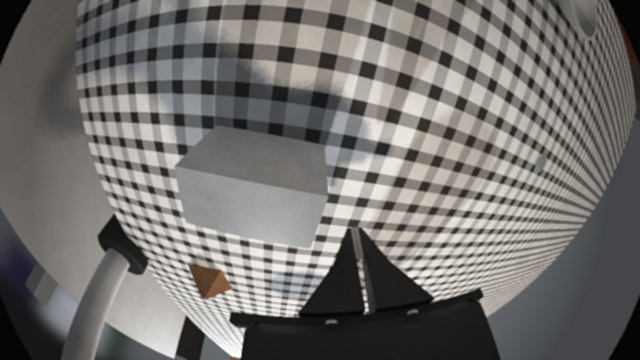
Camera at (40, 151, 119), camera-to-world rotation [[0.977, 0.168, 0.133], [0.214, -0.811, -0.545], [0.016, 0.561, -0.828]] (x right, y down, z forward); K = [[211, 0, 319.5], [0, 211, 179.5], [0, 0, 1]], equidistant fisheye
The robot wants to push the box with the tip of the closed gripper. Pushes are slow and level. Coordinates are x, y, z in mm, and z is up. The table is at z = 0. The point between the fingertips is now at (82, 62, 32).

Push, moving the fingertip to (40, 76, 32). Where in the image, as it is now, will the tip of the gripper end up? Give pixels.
(287, 202)

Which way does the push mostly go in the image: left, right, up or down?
left

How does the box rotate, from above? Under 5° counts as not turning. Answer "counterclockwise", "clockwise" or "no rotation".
no rotation
